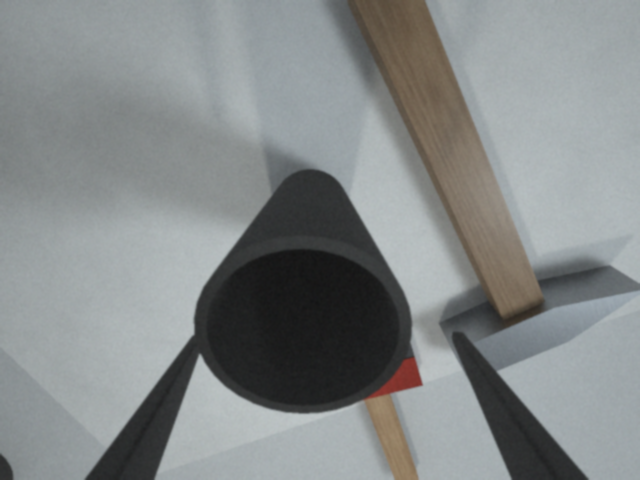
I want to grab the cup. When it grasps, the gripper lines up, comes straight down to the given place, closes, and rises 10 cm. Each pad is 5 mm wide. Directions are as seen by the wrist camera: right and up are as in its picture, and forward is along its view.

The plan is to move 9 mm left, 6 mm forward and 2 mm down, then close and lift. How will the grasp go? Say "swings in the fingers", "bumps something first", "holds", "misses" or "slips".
slips

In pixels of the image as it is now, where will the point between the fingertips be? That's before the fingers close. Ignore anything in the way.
(306, 338)
